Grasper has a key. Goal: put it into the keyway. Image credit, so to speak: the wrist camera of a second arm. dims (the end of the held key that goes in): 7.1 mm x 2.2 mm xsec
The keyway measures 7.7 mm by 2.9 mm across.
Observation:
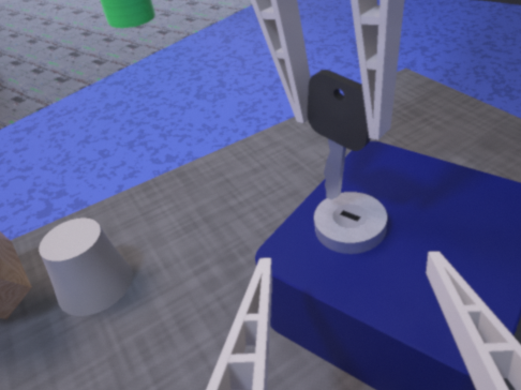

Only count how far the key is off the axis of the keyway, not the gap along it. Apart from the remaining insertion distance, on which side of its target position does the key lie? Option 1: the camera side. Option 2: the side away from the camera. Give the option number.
2
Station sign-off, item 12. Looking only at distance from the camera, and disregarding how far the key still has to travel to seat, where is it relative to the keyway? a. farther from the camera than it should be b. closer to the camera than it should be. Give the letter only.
a
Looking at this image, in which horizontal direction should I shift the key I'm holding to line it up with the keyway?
To the right.
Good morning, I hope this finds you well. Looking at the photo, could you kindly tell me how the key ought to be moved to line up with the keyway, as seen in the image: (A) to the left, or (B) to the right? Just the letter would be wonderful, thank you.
B
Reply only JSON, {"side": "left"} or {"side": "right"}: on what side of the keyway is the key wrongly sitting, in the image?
{"side": "left"}
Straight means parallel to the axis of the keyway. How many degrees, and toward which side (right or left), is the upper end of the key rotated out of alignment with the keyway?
7° to the right
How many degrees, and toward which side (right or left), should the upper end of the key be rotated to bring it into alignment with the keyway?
7° to the left
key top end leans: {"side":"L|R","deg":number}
{"side":"R","deg":7}
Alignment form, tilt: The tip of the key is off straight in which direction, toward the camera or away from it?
The tip is off straight by 5° away from the camera.
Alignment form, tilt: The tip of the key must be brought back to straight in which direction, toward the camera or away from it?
The tip must be brought back 5° toward the camera.
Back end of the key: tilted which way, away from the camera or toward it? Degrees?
Toward the camera, 5°
